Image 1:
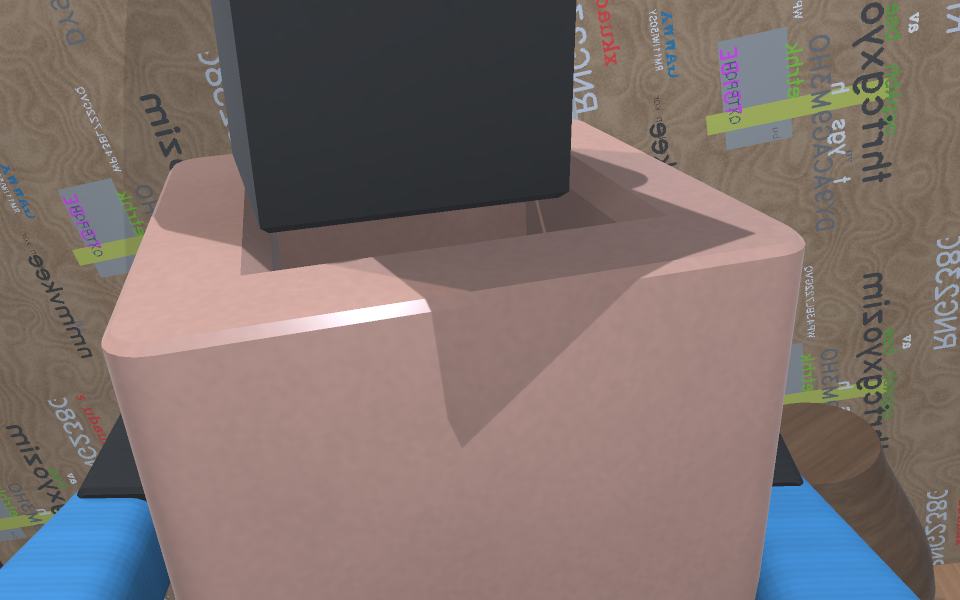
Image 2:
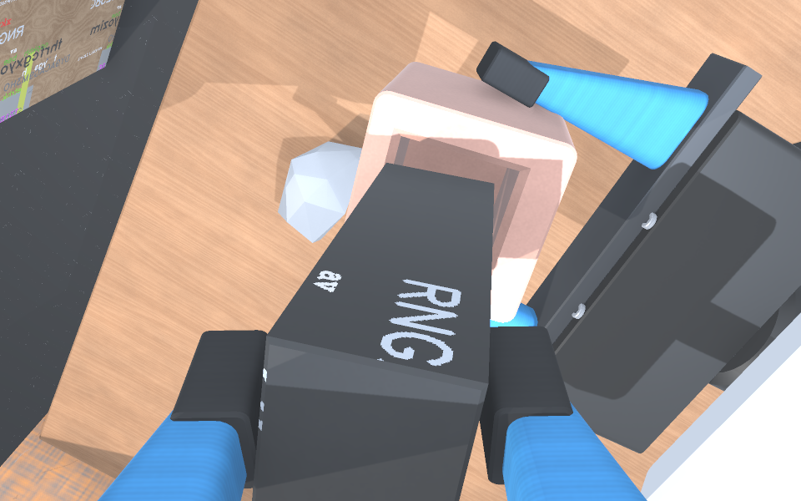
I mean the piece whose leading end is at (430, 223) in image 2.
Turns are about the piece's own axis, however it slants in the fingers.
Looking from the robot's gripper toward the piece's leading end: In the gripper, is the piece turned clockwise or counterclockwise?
clockwise

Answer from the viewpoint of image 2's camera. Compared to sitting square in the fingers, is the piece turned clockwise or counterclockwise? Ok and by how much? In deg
clockwise, 10°

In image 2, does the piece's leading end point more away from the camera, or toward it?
away
